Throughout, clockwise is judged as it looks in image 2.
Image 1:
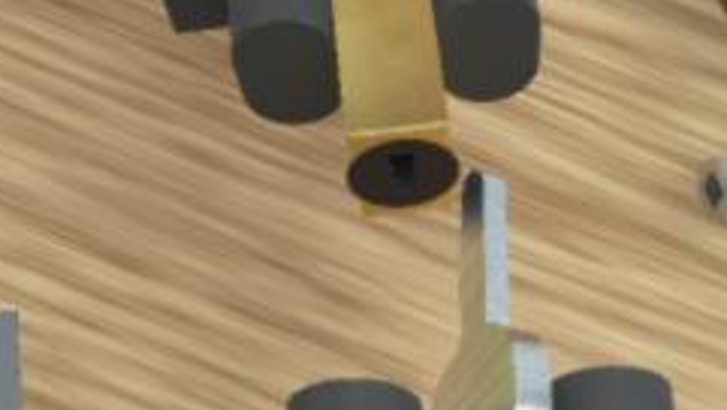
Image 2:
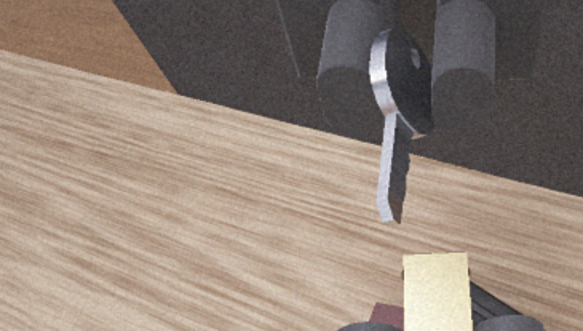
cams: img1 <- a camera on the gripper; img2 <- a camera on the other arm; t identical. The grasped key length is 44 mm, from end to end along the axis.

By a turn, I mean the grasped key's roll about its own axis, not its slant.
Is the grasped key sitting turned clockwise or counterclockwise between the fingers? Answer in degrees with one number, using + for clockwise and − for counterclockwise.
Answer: -27
